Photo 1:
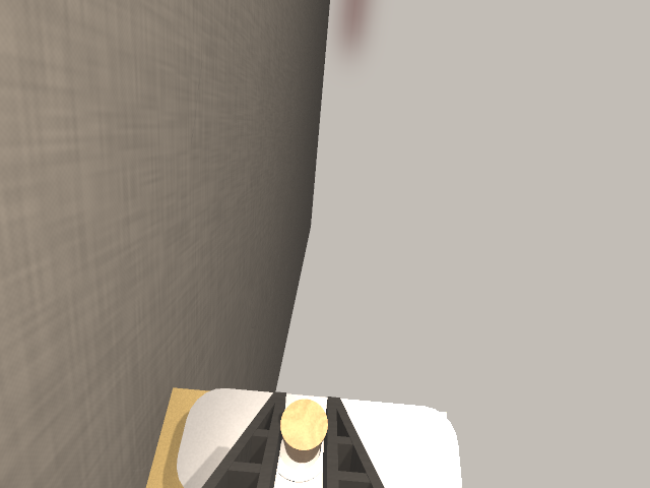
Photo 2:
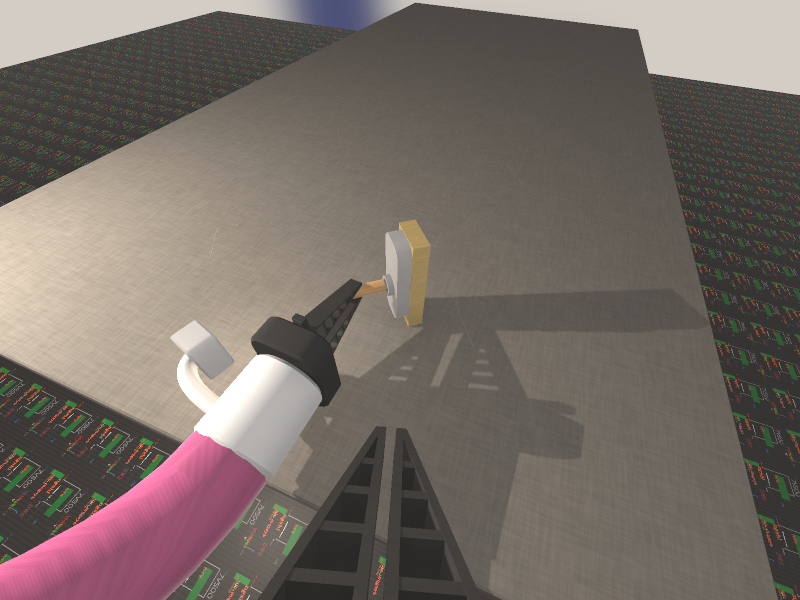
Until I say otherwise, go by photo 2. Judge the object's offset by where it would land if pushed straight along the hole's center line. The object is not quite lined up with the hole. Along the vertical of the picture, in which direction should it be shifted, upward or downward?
Downward
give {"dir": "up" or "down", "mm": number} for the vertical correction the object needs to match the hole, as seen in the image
{"dir": "down", "mm": 1.0}
